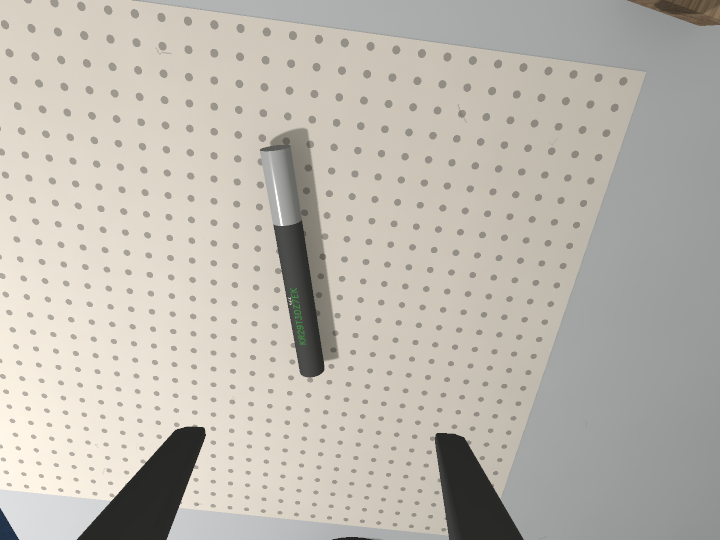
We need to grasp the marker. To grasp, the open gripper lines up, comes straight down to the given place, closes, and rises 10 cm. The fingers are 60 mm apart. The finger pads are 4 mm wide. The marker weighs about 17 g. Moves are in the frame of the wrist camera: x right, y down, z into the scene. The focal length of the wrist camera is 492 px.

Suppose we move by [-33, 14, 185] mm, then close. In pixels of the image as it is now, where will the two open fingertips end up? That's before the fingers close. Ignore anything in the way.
[244, 358] and [338, 360]

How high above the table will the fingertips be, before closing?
6 mm

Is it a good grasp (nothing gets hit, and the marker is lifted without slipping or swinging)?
Yes
